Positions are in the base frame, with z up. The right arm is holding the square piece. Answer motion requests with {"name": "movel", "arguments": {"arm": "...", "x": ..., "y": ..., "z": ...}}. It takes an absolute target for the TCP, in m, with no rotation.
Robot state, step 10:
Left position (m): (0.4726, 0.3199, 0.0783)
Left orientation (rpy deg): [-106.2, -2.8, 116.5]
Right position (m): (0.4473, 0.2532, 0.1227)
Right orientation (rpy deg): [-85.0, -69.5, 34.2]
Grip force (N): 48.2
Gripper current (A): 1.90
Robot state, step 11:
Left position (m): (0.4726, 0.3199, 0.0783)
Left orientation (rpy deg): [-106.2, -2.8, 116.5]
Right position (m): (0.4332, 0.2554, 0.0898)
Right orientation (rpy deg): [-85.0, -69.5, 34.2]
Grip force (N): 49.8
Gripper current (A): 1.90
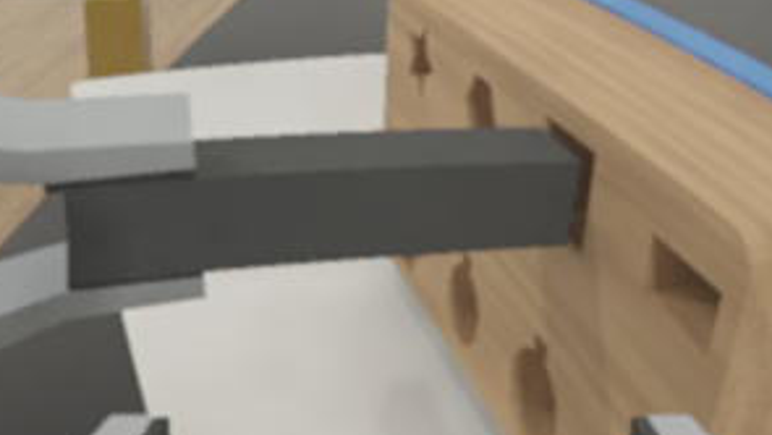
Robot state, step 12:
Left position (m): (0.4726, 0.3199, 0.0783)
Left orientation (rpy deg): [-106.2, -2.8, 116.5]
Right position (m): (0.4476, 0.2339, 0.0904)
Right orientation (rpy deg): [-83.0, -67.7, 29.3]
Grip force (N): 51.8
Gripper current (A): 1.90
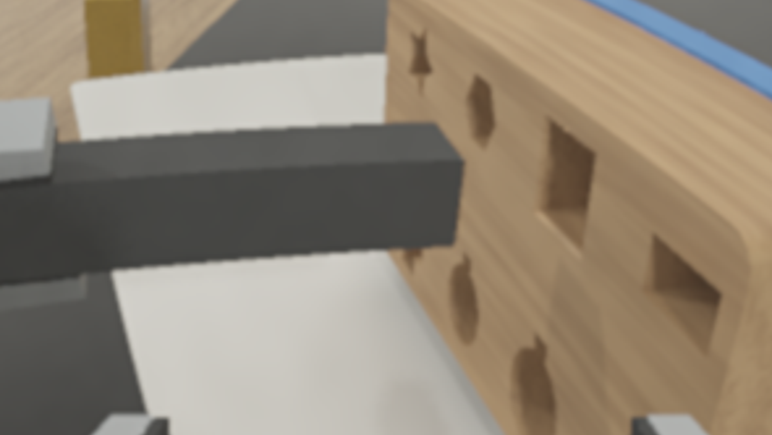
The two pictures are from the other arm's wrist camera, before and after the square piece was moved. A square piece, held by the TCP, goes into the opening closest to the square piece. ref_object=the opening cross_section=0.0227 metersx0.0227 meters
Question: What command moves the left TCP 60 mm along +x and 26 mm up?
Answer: {"name": "movel", "arguments": {"arm": "left", "x": 0.5326, "y": 0.3199, "z": 0.1043}}
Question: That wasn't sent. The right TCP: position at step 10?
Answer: (0.4473, 0.2532, 0.1227)
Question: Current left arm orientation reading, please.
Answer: [-106.2, -2.8, 116.5]
